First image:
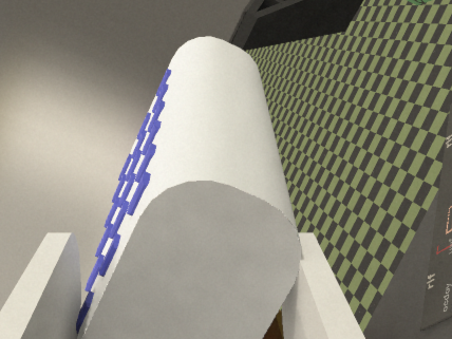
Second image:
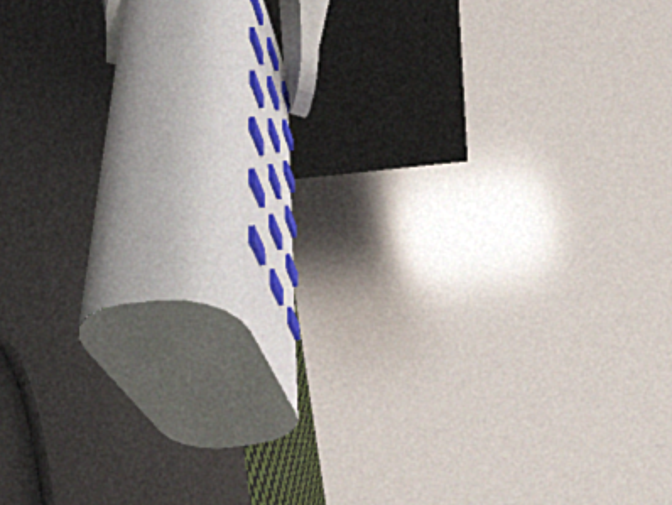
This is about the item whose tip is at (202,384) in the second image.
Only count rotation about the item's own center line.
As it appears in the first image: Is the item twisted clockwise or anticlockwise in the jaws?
Clockwise
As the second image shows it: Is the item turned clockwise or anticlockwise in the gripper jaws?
Anticlockwise
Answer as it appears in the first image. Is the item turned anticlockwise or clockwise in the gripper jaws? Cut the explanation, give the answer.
Clockwise
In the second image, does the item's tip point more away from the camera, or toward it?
Toward
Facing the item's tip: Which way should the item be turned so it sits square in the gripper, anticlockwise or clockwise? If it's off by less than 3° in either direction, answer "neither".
Clockwise
